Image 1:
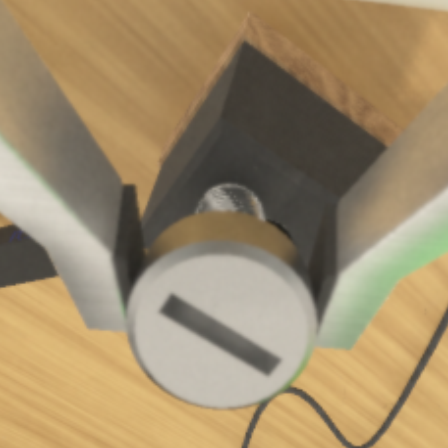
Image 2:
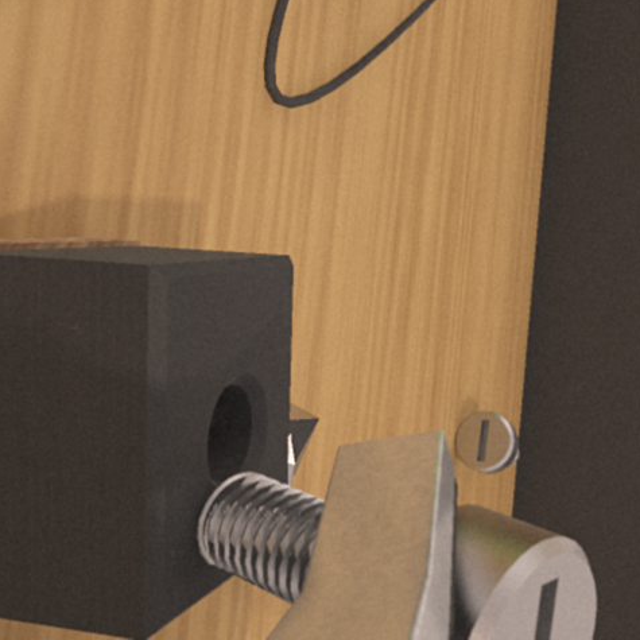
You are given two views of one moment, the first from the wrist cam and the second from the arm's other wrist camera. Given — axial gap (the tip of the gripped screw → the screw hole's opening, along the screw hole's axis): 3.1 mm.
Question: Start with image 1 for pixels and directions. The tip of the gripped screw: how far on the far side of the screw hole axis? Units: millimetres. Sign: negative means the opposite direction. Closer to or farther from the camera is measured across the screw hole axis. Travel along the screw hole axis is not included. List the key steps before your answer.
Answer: Image 1: tip at [230, 216], screw hole at [259, 249]
Image 2: tip at [235, 517], screw hole at [239, 435]
Let g be the gap along the axis, d the offset away from image 1's camera, and s the offset to the right in image 1
s ≈ -8.5 mm
In image 1 it looks -5.7 mm out along the axis: 0.69 g + 0.73 d + 0.03 s = -5.7
In image 2 it looks 13.1 mm across the axis (down is positive): -0.6 d - 0.8 s = 13.1
Solving: g = 3.2 mm, d = -10.5 mm
Answer: -10.5
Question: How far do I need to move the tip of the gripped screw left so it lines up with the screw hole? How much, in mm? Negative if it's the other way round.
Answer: -8.5
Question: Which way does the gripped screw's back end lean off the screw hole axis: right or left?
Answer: right
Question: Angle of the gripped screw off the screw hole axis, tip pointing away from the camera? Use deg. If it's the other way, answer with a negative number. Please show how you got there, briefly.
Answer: If it were straight, the gripped screw would be seen about 41° from end-on
It's seen about 18° from end-on
Its back end leans 41 - 18 = 23° closer to the camera, so its tip points farther from the camera
Answer: +23
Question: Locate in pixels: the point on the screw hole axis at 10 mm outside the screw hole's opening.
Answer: [253, 277]
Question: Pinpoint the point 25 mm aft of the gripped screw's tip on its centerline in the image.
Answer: [227, 256]
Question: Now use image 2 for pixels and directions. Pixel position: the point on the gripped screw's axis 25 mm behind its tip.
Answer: [345, 569]
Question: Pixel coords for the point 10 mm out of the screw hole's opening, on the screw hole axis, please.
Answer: [295, 440]
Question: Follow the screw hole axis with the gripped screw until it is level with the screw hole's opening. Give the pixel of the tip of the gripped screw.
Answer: [218, 515]
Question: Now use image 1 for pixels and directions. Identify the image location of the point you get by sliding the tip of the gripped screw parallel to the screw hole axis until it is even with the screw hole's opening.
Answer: [232, 208]
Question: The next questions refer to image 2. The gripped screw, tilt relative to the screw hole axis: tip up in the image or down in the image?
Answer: up
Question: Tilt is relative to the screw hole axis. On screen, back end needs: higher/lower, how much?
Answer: Higher, 11°
